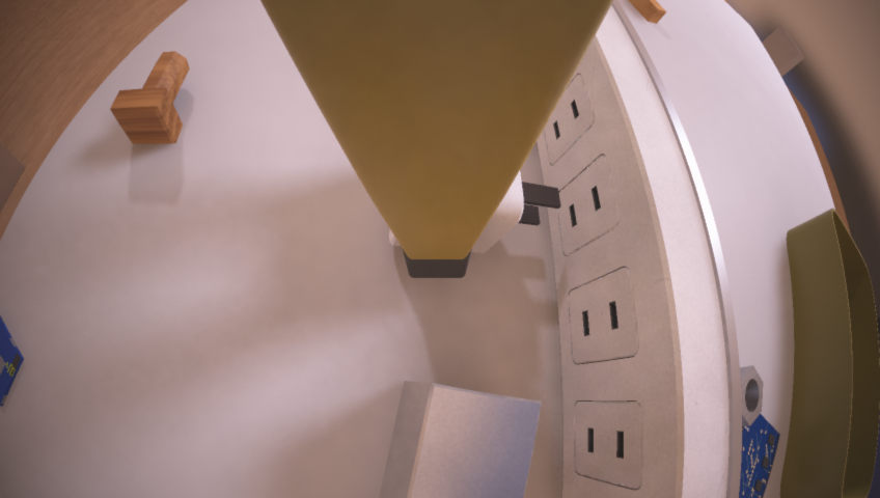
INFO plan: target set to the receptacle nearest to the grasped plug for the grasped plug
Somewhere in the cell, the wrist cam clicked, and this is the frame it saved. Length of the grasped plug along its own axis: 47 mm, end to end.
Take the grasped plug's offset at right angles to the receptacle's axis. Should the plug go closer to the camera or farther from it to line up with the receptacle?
Closer

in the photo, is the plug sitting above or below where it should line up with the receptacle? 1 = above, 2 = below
2

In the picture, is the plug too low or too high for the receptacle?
It's too low in the picture.
